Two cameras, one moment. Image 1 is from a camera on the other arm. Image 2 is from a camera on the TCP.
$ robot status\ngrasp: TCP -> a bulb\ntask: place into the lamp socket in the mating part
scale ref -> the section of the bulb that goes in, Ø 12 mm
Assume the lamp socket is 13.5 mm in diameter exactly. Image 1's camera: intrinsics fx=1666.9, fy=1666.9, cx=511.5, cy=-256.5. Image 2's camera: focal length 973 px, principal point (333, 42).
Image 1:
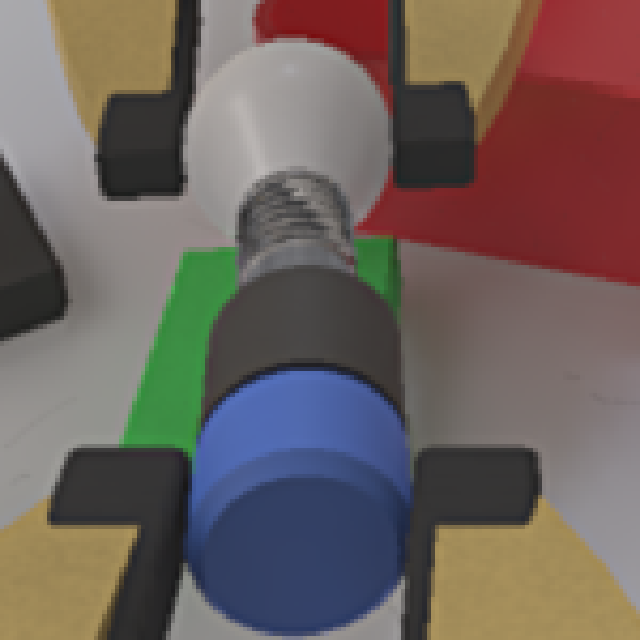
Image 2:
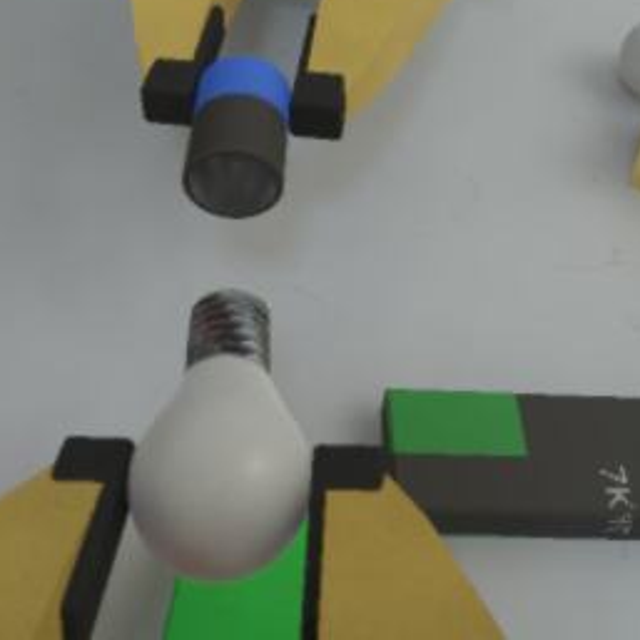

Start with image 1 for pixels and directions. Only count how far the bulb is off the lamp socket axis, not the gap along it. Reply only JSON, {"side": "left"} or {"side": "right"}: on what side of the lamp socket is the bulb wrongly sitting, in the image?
{"side": "left"}

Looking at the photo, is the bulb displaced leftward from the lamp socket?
Yes

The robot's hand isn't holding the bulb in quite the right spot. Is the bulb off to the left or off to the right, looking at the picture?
It's off to the left.

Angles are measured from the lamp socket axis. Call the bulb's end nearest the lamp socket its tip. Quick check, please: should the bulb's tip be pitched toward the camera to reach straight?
Yes

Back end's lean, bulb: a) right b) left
b

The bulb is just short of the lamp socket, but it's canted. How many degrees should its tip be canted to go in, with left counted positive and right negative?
+3.2°

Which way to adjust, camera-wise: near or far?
Near.

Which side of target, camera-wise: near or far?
Far.

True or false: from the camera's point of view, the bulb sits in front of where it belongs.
False
